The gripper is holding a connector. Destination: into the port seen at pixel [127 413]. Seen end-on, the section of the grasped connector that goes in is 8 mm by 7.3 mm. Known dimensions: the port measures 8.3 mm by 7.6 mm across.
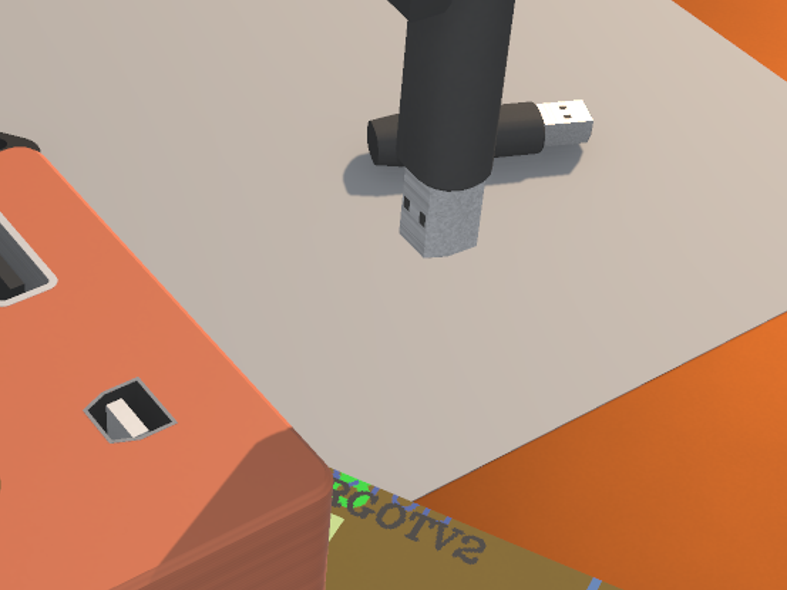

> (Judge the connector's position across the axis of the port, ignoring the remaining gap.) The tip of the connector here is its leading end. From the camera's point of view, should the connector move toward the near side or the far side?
Toward the near side.
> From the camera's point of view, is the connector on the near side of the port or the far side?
The far side.
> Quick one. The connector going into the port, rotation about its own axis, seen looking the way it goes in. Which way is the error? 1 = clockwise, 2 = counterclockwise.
1
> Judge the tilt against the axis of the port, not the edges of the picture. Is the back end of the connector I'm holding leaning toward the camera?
No.
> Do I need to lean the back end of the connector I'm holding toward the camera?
Yes.
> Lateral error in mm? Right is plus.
37 mm
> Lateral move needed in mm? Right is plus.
-37 mm
